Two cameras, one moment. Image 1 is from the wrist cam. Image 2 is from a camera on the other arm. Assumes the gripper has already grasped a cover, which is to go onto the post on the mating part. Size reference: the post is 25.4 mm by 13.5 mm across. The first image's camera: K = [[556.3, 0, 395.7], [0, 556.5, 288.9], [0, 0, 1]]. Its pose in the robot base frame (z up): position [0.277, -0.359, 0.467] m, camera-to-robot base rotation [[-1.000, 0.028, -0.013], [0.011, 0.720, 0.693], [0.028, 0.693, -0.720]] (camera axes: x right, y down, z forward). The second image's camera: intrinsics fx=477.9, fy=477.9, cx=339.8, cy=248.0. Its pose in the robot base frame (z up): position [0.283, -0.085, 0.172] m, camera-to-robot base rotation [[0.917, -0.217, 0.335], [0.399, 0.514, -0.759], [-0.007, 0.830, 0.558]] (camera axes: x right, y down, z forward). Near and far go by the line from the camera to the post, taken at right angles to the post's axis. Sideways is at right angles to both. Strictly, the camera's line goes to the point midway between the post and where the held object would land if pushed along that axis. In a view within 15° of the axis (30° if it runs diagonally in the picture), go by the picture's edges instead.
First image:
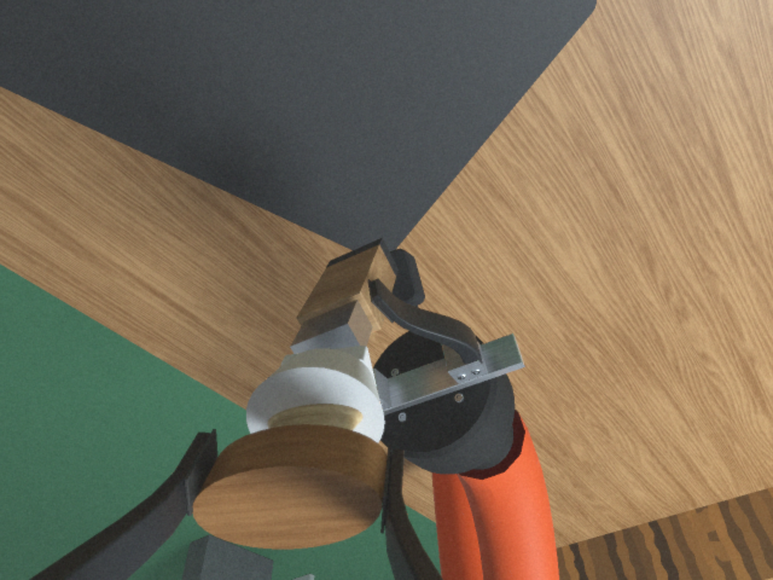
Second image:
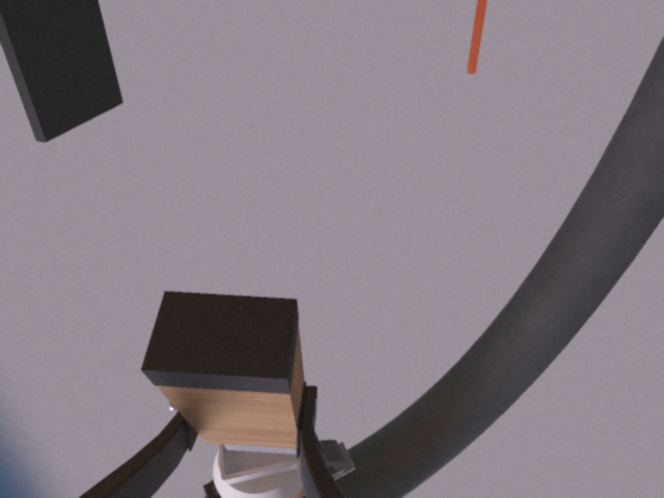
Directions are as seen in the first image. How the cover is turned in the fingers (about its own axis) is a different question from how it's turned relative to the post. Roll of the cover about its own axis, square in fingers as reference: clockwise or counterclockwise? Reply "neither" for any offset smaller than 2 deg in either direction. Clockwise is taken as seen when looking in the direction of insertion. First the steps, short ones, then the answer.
Across its leading end, its midline runs from (290, 376) to (372, 366)
Square in the fingers, that would run from (288, 367) to (372, 375)
So it's rolled about 14° counterclockwise
Answer: Counterclockwise
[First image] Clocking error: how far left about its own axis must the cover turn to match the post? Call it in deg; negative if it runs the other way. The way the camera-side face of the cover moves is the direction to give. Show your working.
Across its leading end, its midline runs from (290, 376) to (372, 366)
Matched to the post, that would run from (294, 386) to (368, 357)
So it's rolled about 16° right
Answer: 16
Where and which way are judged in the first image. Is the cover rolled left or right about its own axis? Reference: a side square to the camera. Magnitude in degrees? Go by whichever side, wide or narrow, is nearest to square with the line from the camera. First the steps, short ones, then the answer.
Across its leading end, its midline runs from (290, 376) to (372, 366)
Square to the camera, that would run from (290, 358) to (371, 384)
So it's rolled about 29° left
Answer: Left, 29 deg
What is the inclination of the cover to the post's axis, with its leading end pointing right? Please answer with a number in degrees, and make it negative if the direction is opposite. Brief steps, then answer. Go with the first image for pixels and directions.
Leading end at (330, 371)
50 mm back along its center line: (297, 471)
If it were straight, that would be at (291, 469)
The difference has a component of 6.2 px right
At about 3.66 px/mm, that's 6.2 / 3.66 = 1.7 mm
Its back end leans asin(1.7 / 50) = 2° that way, so its leading end points left
Answer: -2
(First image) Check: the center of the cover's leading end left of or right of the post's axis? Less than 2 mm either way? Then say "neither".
Right
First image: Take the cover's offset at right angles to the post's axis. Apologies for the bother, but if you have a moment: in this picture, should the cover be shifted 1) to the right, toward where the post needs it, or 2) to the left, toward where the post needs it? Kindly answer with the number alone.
2
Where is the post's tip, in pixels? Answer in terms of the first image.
(327, 349)
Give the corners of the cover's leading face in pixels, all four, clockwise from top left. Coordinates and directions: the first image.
(283, 354), (366, 344), (377, 388), (296, 397)
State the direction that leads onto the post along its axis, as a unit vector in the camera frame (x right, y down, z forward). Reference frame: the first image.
[0.11, -0.40, 0.91]
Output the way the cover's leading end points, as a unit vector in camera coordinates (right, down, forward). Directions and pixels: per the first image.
[0.07, -0.41, 0.91]
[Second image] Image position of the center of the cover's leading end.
(257, 447)
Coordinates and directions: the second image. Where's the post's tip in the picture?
(264, 432)
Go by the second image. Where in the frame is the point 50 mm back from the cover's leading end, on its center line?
(266, 473)
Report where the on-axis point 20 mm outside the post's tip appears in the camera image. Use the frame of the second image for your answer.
(269, 445)
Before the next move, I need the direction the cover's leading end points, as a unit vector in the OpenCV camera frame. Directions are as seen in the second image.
[0.05, -0.58, -0.81]
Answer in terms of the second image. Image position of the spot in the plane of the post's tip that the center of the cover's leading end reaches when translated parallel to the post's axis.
(253, 438)
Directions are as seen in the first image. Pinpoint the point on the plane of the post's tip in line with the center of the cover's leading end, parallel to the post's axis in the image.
(338, 351)
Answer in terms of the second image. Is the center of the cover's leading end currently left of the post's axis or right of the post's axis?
Left
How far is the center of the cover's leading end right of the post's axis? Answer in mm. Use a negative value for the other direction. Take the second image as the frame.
-4.6
